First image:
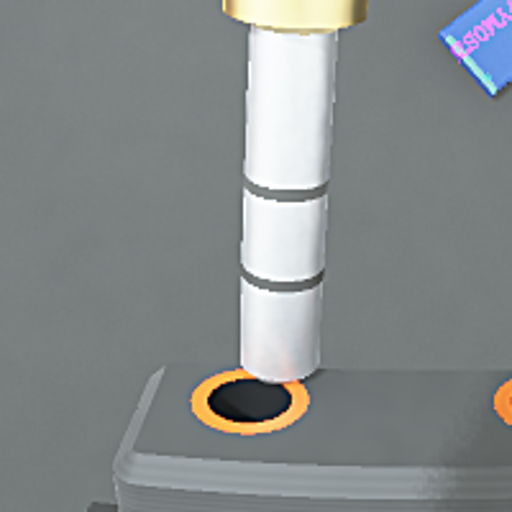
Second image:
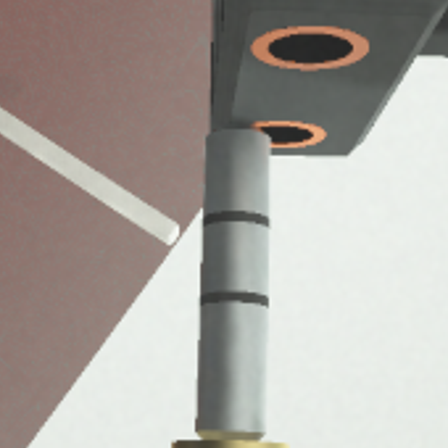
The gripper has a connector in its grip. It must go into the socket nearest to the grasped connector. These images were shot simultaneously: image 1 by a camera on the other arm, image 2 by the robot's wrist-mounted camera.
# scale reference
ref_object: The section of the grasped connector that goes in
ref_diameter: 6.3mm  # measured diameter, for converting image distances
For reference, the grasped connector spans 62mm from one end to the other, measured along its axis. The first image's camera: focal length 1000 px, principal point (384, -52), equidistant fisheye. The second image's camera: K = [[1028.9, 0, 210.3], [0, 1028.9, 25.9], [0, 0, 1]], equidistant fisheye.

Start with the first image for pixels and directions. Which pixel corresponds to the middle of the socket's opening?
(249, 400)
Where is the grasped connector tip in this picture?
(278, 369)
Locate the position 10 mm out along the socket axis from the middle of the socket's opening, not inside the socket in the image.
(243, 289)
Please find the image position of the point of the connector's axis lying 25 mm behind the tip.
(291, 78)
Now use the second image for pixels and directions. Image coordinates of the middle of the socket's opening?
(279, 134)
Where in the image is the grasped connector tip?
(238, 130)
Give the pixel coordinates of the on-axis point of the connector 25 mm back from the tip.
(232, 389)
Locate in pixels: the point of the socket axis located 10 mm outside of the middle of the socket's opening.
(278, 233)
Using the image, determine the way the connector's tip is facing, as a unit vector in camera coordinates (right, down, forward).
[0.03, -0.90, 0.44]
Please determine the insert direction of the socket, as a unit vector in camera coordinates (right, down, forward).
[0.03, -0.92, 0.38]
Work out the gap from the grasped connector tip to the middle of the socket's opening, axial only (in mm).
0.3 mm
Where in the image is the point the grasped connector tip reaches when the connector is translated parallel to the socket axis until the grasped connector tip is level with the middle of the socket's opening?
(238, 128)
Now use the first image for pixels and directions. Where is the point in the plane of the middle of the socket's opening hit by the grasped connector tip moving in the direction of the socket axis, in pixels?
(278, 372)
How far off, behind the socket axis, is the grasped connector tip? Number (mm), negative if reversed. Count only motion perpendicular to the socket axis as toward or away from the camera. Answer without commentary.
3.9
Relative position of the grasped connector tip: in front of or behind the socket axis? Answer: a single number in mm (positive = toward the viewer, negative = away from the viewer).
-3.9
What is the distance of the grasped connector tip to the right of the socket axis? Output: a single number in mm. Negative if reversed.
2.4
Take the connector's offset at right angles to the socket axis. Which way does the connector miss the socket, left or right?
right
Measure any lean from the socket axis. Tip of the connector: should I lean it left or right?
Right.
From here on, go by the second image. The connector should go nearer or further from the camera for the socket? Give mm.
Further, 2.1 mm.
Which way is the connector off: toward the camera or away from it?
Toward the camera, 2.1 mm.
